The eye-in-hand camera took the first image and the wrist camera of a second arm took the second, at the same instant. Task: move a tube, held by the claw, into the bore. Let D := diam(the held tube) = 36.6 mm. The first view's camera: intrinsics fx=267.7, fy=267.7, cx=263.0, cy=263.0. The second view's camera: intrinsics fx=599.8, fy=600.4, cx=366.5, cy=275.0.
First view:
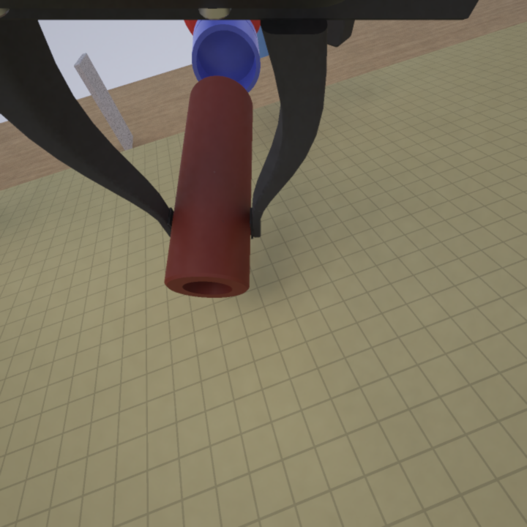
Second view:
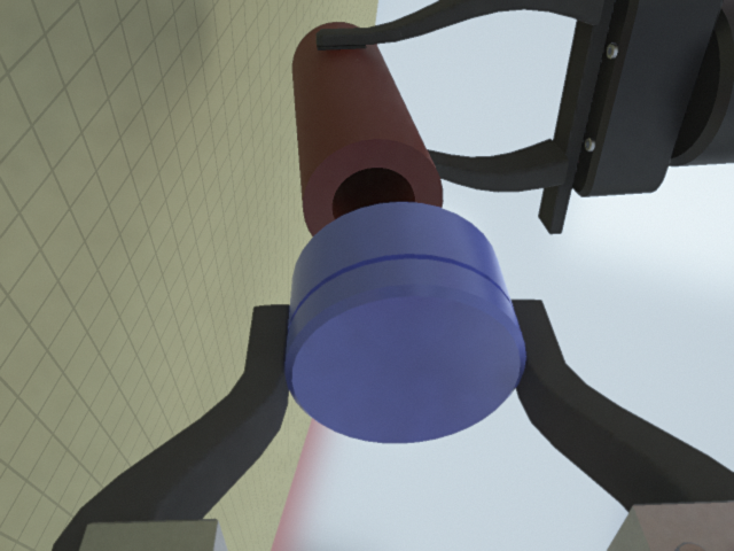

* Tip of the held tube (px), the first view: [221, 107]
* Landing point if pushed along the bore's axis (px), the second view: [382, 302]
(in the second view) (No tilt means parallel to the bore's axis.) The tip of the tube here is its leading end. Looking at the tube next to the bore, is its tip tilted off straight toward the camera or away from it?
Its tip is tilted off toward the camera.
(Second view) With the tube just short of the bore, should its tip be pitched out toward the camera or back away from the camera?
Back away from the camera
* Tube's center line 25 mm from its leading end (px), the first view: [219, 140]
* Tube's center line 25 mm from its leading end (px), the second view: [362, 162]
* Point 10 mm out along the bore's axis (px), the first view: [226, 75]
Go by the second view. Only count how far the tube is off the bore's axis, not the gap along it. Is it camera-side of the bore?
No.
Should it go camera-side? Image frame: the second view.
Yes.
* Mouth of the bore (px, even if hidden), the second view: [395, 288]
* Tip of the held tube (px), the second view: [373, 205]
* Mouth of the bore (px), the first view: [226, 66]
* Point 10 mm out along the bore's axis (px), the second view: [392, 257]
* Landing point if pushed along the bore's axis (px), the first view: [221, 71]
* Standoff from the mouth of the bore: 35.9 mm
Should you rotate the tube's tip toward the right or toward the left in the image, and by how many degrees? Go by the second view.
Toward the left, 5°
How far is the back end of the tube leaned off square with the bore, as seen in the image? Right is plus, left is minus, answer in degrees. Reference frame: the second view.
-5°
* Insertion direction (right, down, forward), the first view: [-0.08, -0.90, 0.43]
